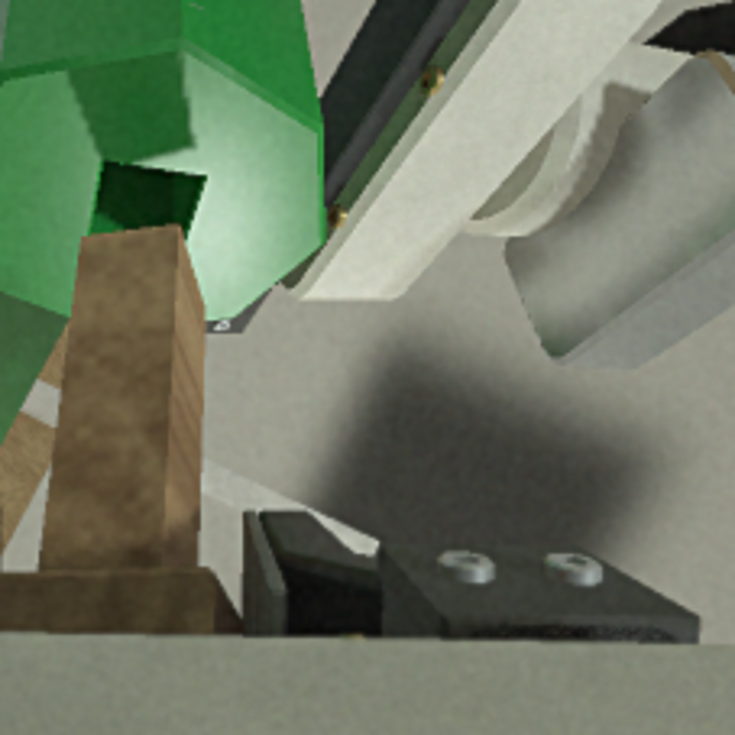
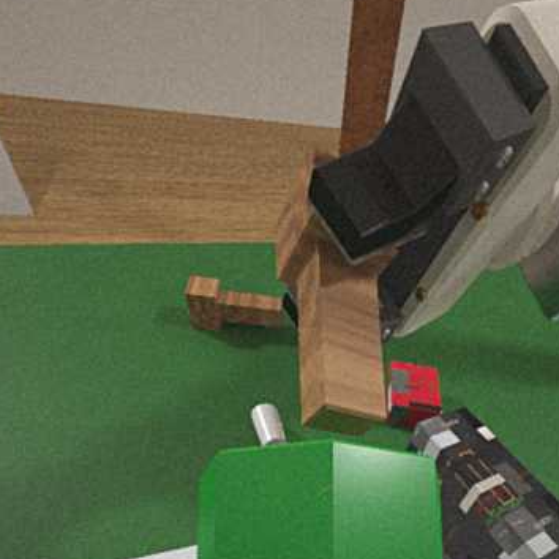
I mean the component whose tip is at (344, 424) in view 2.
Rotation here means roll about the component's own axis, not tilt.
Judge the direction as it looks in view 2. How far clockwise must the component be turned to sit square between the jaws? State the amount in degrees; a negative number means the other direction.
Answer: -12.8
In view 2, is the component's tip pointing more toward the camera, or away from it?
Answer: toward
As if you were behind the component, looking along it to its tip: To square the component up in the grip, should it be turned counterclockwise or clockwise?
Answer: clockwise
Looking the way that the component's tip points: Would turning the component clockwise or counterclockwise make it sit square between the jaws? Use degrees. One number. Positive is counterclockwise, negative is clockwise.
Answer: -12.8
